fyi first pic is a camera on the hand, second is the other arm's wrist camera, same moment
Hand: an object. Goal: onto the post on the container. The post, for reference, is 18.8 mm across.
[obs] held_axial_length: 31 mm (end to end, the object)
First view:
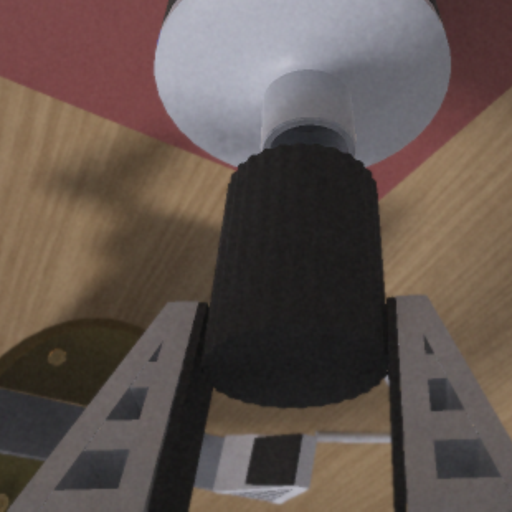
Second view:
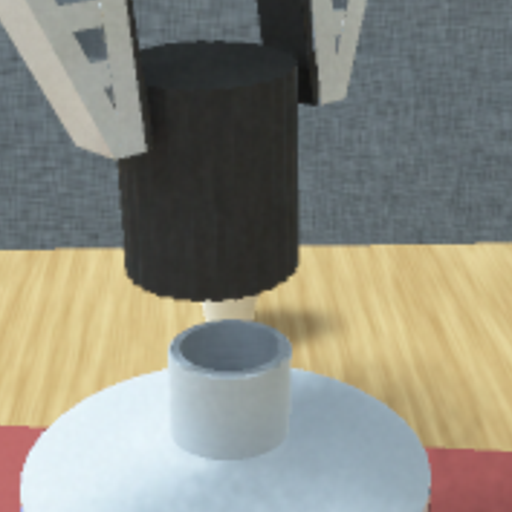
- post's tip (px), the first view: [309, 153]
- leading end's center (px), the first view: [303, 194]
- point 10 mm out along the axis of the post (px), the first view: [310, 193]
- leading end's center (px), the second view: [213, 262]
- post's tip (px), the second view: [230, 346]
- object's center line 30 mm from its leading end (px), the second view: [205, 72]
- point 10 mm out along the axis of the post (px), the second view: [230, 287]
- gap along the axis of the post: 13 mm
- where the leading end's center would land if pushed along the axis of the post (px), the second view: [212, 338]
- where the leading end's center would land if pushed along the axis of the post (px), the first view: [302, 141]
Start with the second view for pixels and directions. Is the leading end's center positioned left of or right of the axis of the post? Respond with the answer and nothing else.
left
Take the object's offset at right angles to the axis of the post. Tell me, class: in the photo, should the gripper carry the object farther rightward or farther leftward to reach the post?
It should carry it farther rightward.
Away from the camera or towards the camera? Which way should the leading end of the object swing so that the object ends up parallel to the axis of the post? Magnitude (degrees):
towards, 1 deg
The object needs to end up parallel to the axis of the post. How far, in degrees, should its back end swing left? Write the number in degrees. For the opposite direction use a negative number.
-2
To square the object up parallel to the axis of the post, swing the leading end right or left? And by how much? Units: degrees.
left, 2 deg
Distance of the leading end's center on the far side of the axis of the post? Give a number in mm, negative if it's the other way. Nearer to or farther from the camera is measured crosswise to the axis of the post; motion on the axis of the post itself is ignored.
2
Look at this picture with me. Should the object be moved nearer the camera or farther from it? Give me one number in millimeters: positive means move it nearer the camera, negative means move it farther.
+2 mm
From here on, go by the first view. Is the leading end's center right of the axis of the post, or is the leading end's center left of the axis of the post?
left
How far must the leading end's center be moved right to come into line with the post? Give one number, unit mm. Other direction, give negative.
1
